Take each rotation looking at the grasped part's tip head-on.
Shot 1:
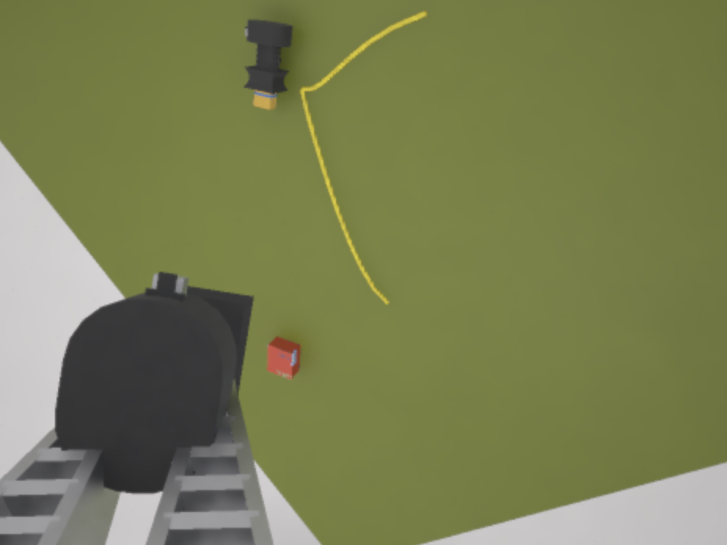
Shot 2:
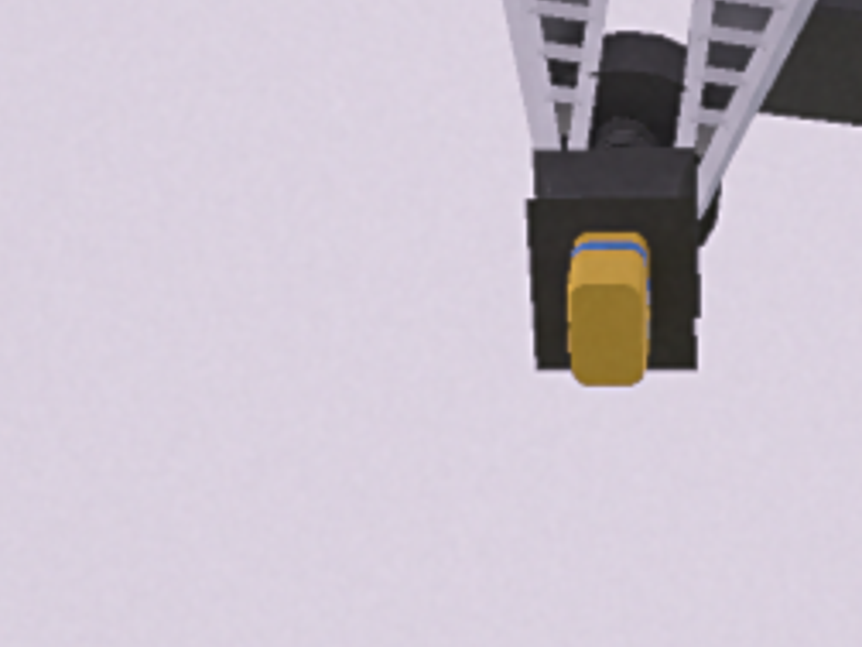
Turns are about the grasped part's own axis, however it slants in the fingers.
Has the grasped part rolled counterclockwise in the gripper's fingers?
Yes
